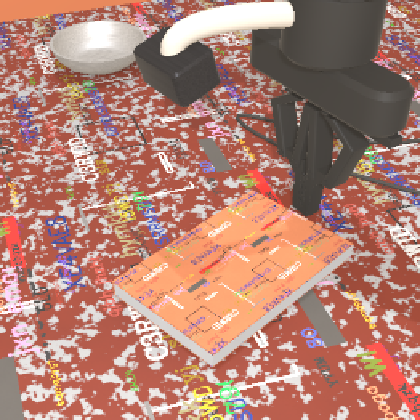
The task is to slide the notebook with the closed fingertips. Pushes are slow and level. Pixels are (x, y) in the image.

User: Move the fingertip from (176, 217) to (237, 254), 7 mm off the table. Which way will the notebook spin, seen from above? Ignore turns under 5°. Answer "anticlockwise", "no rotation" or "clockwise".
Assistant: clockwise
